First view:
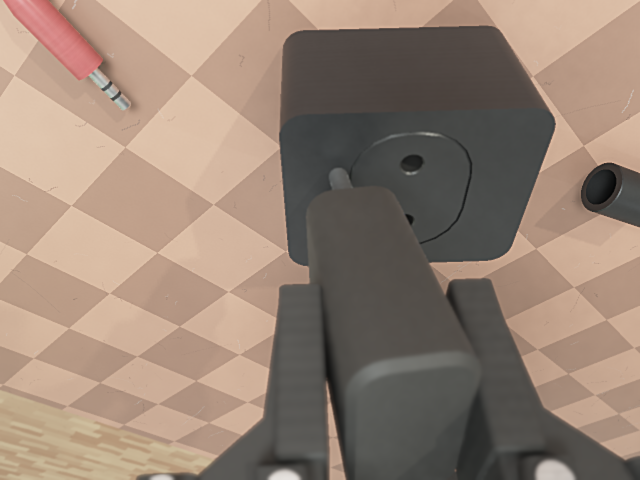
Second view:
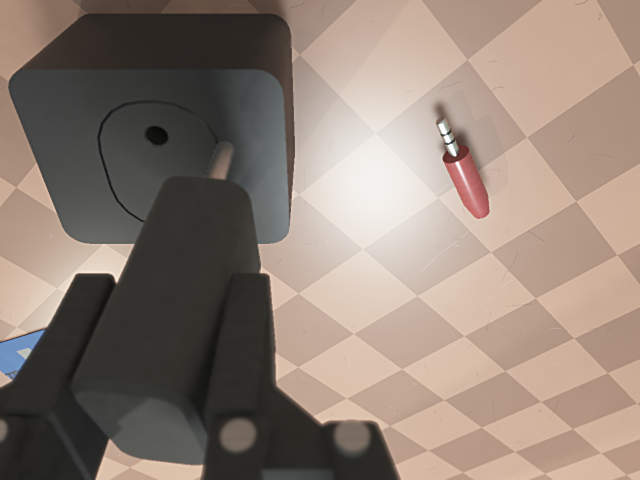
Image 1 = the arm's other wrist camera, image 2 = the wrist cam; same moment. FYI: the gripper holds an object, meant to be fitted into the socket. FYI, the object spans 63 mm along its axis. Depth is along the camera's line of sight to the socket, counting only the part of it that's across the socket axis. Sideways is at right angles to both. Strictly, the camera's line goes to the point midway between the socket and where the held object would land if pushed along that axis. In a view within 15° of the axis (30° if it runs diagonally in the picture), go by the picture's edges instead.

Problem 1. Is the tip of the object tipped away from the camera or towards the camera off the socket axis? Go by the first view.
Away
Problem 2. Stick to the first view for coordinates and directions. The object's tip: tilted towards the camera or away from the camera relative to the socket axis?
Away
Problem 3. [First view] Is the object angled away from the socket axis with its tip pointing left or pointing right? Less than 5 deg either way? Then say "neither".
Left
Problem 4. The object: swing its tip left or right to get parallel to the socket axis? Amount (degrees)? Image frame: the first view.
8 deg right
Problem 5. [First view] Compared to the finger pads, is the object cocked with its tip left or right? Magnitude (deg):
7 deg left
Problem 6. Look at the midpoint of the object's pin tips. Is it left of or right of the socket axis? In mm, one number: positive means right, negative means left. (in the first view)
-17.5
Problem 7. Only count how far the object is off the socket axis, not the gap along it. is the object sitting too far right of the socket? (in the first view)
no
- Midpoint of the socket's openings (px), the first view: [407, 195]
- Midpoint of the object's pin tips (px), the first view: [337, 209]
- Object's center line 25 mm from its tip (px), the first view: [358, 274]
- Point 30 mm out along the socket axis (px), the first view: [428, 289]
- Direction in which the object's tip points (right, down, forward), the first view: [-0.14, -0.58, 0.80]
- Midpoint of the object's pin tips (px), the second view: [232, 177]
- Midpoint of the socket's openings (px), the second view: [164, 170]
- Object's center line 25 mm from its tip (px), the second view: [206, 256]
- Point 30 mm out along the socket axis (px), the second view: [130, 247]
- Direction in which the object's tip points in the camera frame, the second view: [0.11, -0.75, 0.65]
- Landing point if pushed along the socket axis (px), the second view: [234, 169]
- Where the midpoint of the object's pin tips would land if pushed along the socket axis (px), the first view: [337, 198]
